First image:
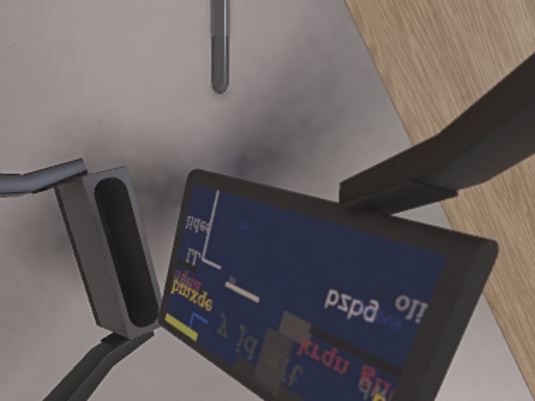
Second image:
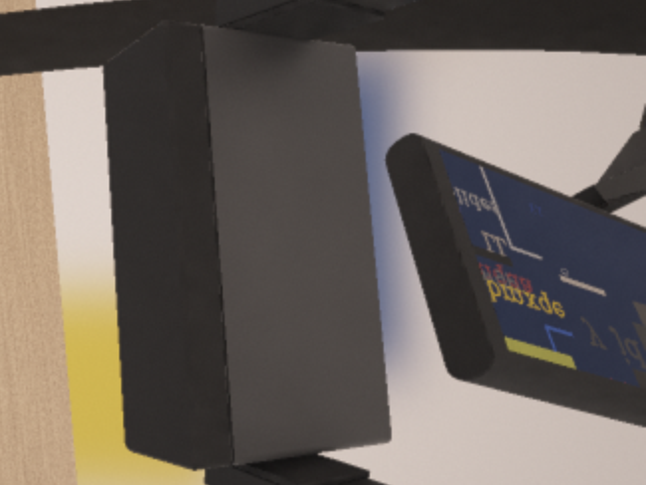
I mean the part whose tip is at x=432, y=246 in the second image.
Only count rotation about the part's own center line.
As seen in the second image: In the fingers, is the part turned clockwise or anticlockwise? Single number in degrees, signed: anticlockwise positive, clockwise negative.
-2
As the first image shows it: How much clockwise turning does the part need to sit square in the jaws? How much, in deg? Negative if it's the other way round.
+2
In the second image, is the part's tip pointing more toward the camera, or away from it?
toward
